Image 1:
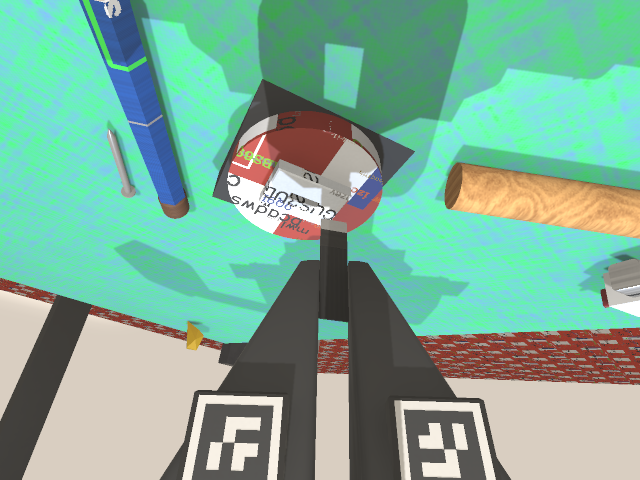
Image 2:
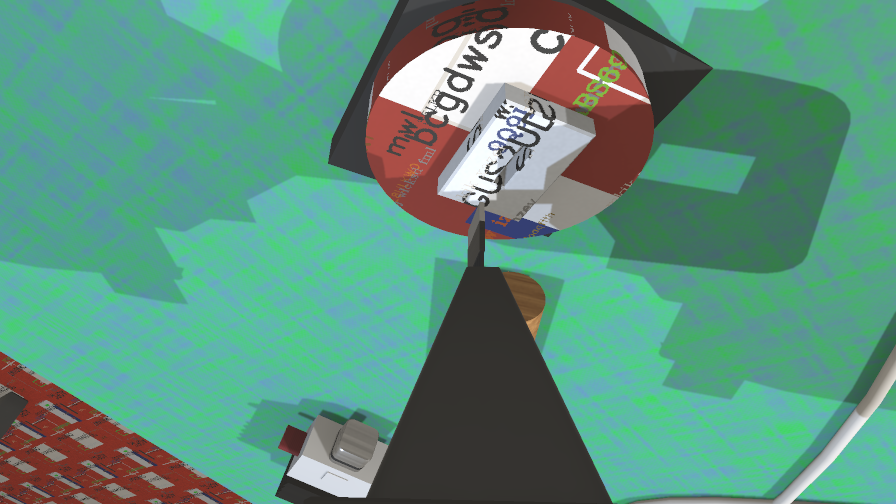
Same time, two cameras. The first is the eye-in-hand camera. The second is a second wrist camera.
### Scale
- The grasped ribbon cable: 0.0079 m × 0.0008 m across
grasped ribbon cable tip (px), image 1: (333, 221)
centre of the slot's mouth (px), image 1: (304, 201)
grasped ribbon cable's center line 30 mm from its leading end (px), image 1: (333, 311)
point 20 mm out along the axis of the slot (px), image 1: (300, 256)
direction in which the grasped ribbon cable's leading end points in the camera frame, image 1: [0.03, -0.80, 0.60]
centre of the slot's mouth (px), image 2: (513, 168)
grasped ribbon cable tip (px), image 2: (476, 217)
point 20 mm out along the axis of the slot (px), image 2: (519, 269)
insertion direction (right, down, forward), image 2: [0.01, -0.79, 0.61]
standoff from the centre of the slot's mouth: 2.6 mm
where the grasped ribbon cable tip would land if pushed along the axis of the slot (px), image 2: (475, 205)
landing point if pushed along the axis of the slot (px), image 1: (333, 214)

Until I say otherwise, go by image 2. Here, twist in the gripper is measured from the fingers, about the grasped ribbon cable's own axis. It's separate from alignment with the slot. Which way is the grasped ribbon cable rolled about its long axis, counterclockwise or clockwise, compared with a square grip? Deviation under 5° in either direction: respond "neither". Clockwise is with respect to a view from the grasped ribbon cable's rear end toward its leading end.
clockwise

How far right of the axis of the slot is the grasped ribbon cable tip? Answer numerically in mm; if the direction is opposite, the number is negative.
-6.4

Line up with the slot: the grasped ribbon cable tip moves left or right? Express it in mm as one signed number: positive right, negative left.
6.4

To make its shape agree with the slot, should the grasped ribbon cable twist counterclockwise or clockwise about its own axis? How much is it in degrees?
clockwise, 14°

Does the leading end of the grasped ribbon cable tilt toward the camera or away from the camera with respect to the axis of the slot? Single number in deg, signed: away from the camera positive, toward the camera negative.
0

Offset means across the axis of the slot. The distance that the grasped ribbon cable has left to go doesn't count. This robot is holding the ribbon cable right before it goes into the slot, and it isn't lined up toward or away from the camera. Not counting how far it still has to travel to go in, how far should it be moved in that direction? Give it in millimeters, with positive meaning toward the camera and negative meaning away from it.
+8.6 mm

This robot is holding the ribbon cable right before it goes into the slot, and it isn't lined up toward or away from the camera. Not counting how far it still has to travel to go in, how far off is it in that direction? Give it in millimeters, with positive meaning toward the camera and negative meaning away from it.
-8.6 mm

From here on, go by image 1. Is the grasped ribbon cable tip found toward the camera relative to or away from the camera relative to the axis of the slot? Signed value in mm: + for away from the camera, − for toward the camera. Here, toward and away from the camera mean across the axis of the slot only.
5.6

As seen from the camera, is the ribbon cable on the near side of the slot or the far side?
far
